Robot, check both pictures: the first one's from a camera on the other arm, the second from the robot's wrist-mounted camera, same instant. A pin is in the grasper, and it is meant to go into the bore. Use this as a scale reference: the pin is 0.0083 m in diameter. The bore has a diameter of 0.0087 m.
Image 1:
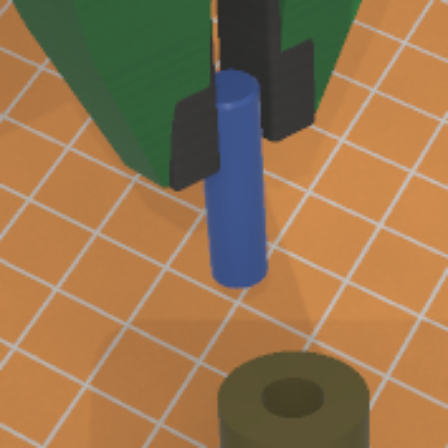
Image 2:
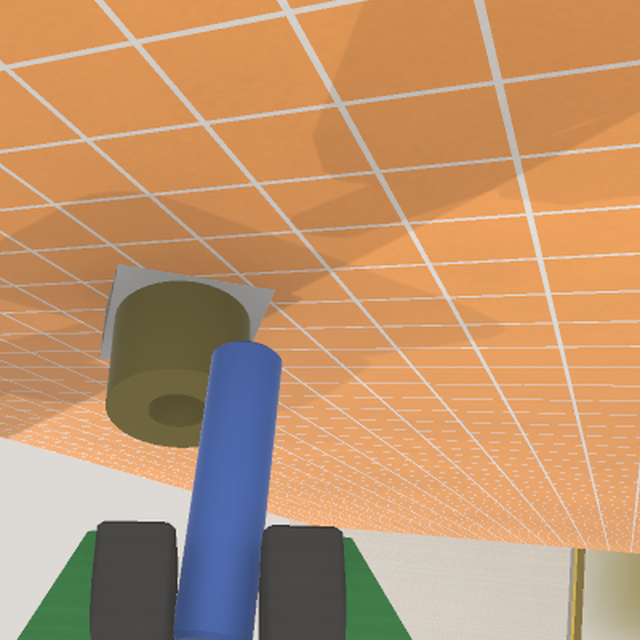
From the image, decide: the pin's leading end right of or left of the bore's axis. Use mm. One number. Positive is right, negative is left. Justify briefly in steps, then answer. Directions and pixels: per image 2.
Tip at (247, 356), bore at (177, 411)
Gap along the axis ≈ 5.9 mm
Pushed straight in, it lands at (247, 317)
Its miss has a component of 66.4 px right
Scale that way ≈ 7.57 px/mm
Offset = 66.4 / 7.57 = 8.8 mm
So: 8.8

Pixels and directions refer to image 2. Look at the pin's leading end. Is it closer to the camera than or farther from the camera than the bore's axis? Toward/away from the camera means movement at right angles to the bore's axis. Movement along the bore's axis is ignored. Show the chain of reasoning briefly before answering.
Image 2: tip at (247, 356), bore at (177, 411)
Image 1: tip at (239, 271), bore at (292, 397)
Let g be the gap along the axis, d the offset away from image 2's camera, and s the offset to the right in image 2
s ≈ 8.8 mm
In image 2 it looks -6.8 mm out along the axis: 0.84 g + 0.54 d - 0.02 s = -6.8
In image 1 it looks 18.9 mm out along the axis: 0.76 g - 0.5 d + 0.42 s = 18.9
Solving: g = 5.9 mm, d = -21.4 mm
So: closer

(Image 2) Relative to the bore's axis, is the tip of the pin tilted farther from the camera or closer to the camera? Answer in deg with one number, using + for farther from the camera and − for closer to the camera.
-6

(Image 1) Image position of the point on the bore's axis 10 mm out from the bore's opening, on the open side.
(291, 340)

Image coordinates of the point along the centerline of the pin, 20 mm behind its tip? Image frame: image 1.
(232, 168)

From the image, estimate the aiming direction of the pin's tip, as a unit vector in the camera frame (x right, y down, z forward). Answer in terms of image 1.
[0.18, 0.66, 0.73]

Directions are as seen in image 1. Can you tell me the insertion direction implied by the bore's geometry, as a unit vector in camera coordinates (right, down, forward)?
[0.15, 0.77, 0.62]

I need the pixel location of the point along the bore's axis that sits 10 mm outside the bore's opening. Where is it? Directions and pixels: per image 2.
(174, 472)

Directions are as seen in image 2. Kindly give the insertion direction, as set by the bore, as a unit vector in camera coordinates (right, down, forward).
[0.04, -0.85, 0.52]

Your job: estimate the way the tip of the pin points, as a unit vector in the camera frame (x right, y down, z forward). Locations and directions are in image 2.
[0.14, -0.90, 0.42]

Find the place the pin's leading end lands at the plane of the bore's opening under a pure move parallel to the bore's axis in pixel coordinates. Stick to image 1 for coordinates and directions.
(241, 303)

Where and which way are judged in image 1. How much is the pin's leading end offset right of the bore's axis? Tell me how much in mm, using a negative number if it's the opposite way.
-6.7

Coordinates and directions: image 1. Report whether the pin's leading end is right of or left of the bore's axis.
left

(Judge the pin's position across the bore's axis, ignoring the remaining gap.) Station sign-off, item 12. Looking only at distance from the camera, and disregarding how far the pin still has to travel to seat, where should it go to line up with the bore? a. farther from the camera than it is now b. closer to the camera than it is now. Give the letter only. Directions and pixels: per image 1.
b
